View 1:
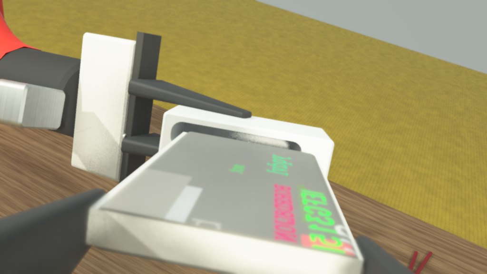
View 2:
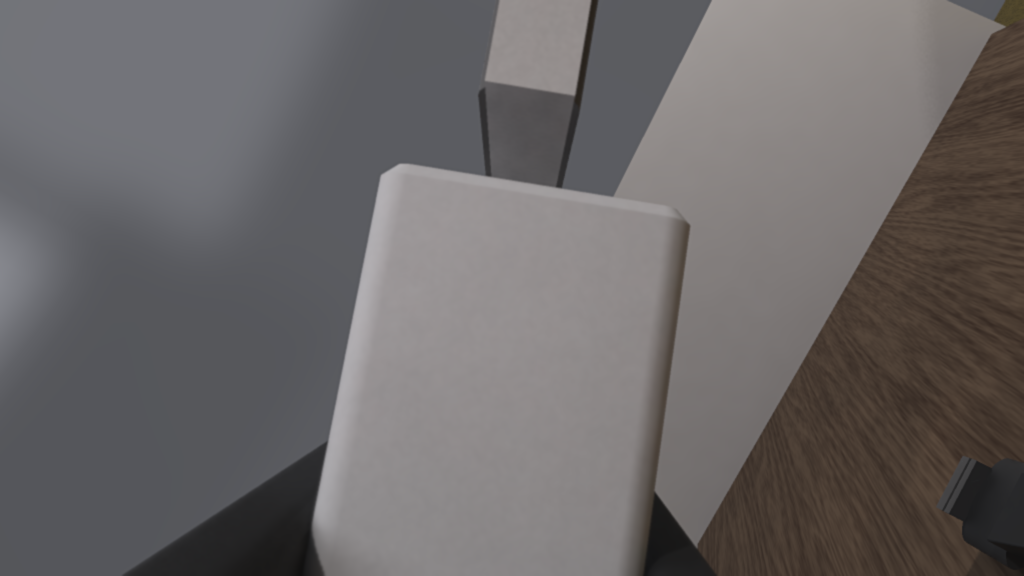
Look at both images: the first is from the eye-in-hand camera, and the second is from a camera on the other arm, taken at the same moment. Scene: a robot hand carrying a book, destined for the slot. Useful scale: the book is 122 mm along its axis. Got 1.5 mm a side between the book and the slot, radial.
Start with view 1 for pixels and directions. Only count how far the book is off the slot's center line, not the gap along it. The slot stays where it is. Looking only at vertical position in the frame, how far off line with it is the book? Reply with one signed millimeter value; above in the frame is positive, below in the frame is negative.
-2 mm
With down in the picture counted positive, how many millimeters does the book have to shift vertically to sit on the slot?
-2 mm
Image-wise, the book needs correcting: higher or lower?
Higher
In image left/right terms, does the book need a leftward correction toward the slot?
Yes
